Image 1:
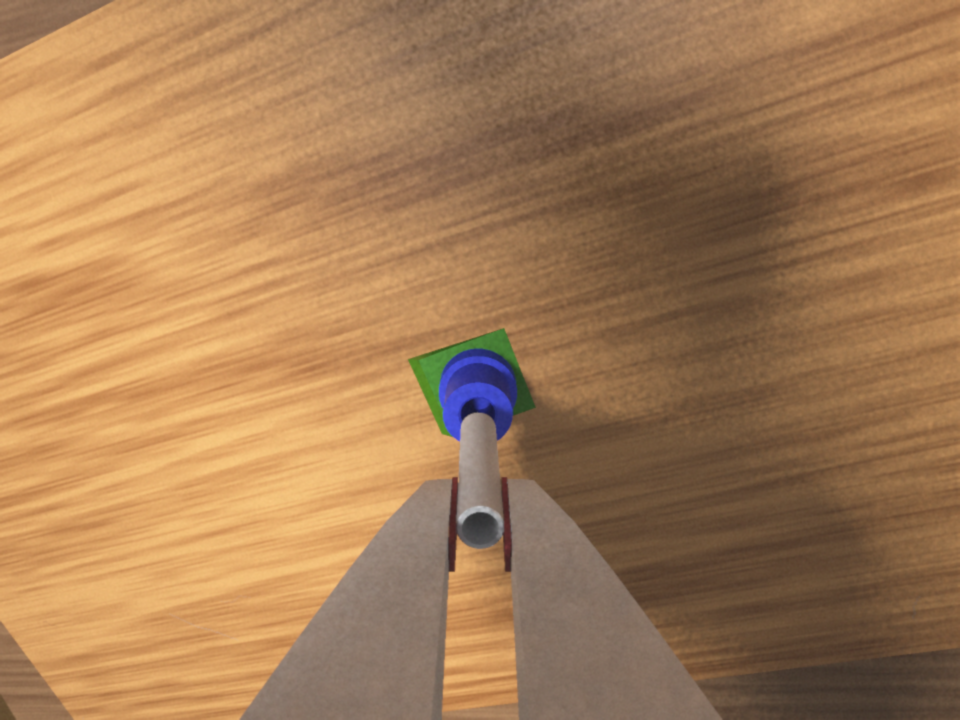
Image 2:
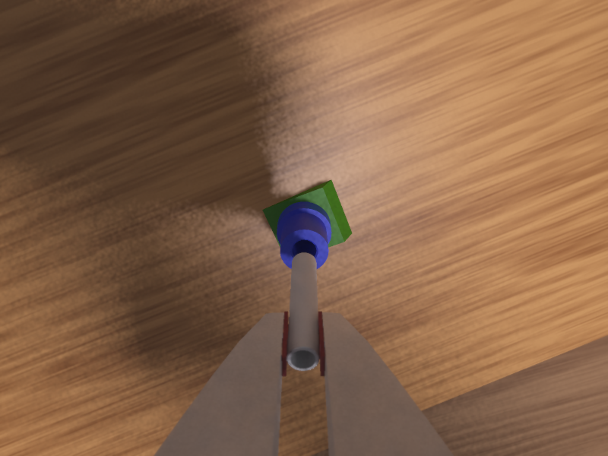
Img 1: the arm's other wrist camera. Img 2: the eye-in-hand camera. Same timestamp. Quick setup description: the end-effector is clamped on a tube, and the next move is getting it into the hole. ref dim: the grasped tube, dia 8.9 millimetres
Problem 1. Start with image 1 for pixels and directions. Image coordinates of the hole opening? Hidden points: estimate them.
(477, 415)
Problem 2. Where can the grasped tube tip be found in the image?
(478, 429)
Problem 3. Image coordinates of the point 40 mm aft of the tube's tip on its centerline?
(479, 506)
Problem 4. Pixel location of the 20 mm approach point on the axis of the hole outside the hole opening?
(477, 449)
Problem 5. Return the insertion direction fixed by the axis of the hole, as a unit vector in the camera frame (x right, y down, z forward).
[0.00, -0.33, 0.94]
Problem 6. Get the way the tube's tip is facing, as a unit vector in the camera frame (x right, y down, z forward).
[-0.01, -0.28, 0.96]
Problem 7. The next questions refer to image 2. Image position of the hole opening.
(304, 251)
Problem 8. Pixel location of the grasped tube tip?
(304, 263)
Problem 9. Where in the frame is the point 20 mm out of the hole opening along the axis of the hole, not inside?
(304, 279)
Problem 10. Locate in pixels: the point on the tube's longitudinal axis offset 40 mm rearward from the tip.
(303, 339)
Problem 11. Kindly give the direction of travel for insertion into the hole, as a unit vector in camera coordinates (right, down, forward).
[0.00, -0.44, 0.90]
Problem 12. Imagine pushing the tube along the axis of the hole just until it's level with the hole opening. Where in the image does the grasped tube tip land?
(304, 251)
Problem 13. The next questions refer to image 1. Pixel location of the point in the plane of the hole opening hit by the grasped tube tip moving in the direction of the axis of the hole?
(478, 415)
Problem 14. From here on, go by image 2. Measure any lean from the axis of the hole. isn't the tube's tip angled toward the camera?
yes
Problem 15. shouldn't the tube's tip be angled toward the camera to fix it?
no
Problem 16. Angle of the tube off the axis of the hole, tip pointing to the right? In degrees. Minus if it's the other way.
+1
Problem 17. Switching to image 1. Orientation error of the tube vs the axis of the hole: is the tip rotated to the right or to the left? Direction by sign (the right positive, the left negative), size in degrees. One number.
0
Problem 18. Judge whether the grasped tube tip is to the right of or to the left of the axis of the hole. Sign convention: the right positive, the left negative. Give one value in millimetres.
+0.1
